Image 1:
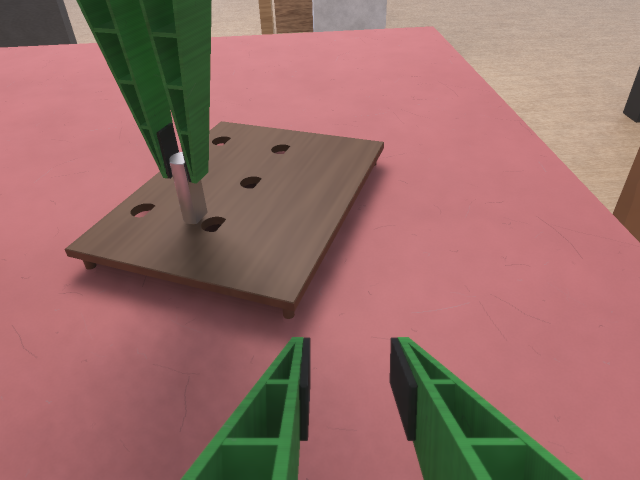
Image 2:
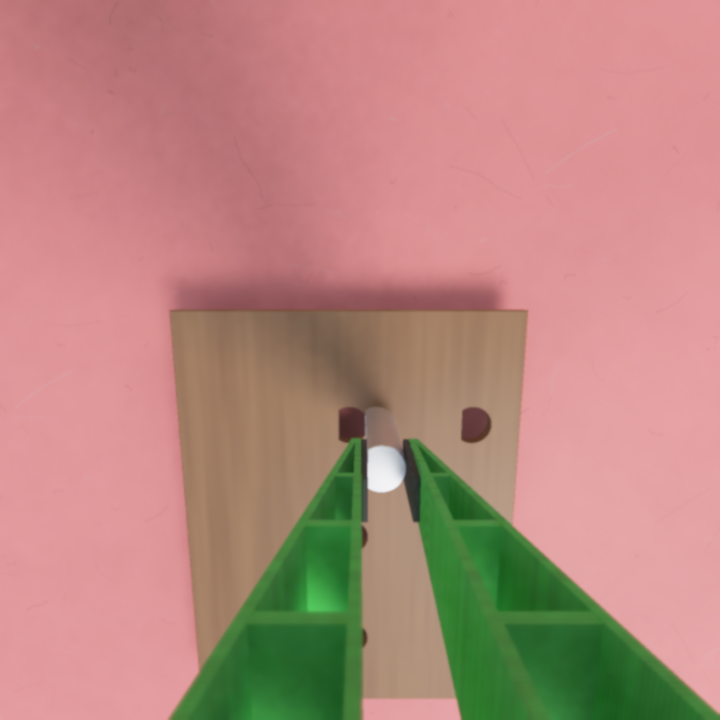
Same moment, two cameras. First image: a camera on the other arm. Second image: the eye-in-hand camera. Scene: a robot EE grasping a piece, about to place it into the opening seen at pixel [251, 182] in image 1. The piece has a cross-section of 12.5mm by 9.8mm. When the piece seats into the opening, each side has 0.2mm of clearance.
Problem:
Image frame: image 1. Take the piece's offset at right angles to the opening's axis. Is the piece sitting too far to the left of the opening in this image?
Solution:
Yes
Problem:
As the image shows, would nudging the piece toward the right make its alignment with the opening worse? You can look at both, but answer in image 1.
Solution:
No
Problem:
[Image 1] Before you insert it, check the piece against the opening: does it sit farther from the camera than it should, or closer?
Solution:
Closer
